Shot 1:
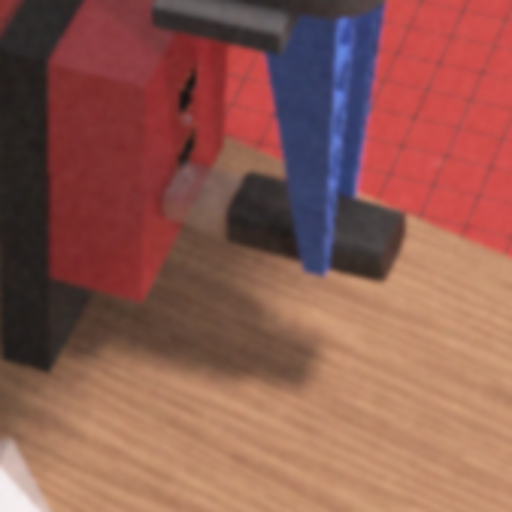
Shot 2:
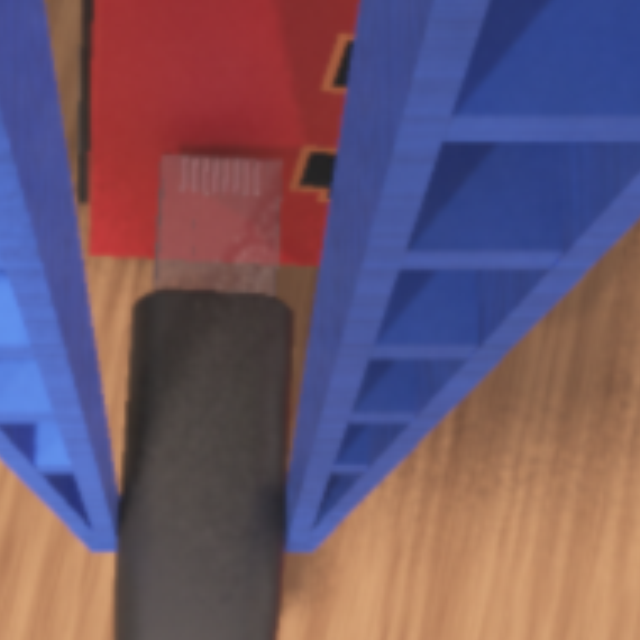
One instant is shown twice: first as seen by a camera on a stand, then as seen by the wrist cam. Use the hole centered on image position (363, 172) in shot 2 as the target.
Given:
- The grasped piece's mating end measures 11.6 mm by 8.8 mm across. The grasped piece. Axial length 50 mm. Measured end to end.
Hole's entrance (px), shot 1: (185, 152)
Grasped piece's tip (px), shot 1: (173, 188)
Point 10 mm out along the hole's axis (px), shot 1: (229, 163)
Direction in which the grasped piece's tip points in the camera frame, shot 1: [-0.85, -0.25, 0.46]
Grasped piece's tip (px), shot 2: (221, 174)
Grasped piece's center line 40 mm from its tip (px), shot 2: (199, 567)
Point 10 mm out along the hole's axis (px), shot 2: (364, 266)
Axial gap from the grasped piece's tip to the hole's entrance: 2.4 mm
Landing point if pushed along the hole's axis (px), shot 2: (221, 151)
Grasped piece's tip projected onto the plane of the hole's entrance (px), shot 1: (163, 186)
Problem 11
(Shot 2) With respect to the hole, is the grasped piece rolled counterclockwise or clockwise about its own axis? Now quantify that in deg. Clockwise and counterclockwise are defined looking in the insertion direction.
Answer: Counterclockwise, 6 deg
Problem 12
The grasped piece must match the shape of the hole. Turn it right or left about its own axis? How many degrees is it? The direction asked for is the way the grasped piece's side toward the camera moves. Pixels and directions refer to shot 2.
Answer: Right, 6 deg
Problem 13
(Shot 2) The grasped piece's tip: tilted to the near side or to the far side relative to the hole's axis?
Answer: Far side
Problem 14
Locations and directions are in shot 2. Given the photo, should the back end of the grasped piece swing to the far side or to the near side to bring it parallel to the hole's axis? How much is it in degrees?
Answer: Far side, 3 deg
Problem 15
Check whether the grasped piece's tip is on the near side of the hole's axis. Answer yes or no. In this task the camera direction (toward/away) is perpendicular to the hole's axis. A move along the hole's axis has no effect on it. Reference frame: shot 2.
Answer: Yes
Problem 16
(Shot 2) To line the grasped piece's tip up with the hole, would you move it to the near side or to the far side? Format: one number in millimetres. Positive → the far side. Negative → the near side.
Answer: 5.0
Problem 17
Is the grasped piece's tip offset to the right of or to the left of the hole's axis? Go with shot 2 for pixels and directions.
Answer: Left
